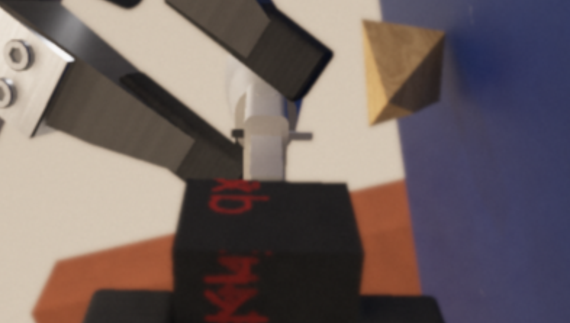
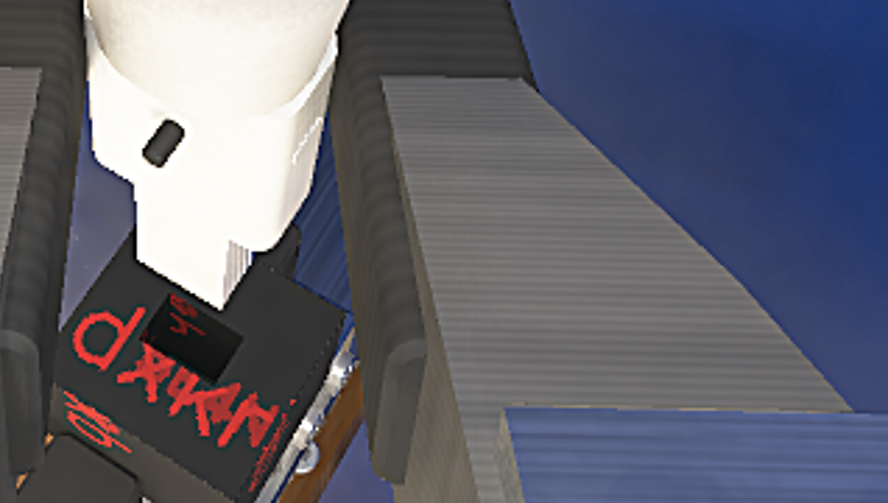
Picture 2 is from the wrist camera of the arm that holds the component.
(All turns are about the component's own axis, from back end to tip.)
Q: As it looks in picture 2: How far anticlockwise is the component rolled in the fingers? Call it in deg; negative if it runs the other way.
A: -31
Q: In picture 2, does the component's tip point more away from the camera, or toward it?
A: away
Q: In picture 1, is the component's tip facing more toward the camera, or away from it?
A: toward
